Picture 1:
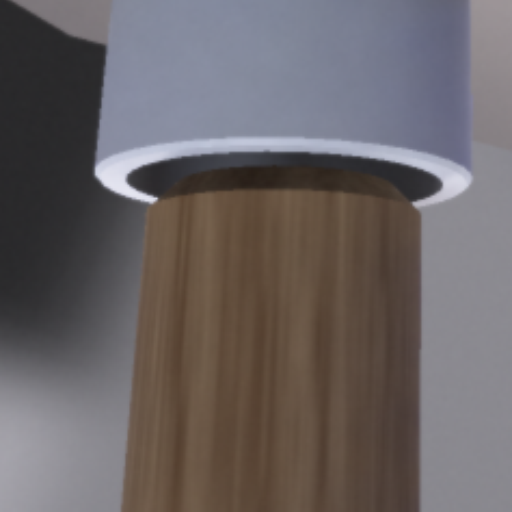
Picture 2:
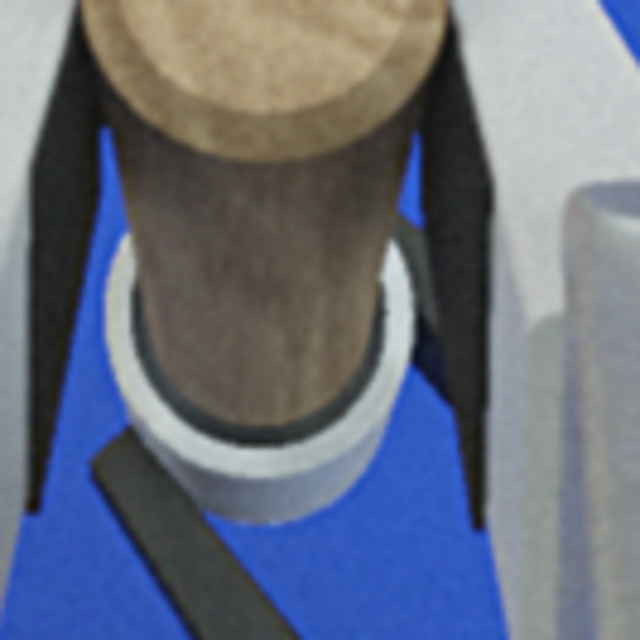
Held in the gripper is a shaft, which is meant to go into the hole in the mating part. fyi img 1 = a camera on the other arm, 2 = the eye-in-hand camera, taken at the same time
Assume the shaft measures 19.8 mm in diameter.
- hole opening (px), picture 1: (287, 185)
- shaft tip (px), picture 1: (287, 187)
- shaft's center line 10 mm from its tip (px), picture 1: (281, 328)
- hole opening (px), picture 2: (258, 311)
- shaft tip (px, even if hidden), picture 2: (258, 310)
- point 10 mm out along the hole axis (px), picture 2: (258, 288)
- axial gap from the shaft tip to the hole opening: 0.2 mm
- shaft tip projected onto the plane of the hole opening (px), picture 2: (258, 311)
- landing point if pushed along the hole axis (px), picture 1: (287, 185)
